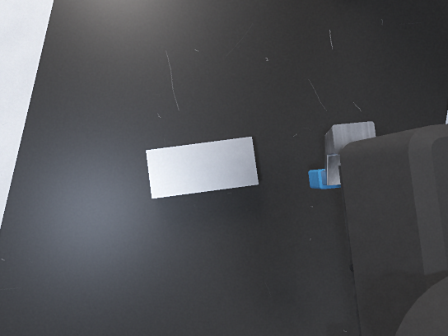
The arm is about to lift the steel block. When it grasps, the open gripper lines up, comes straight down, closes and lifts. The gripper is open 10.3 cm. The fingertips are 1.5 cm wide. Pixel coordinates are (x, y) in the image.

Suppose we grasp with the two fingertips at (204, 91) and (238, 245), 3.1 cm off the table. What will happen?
The fingers miss it, and close on air.
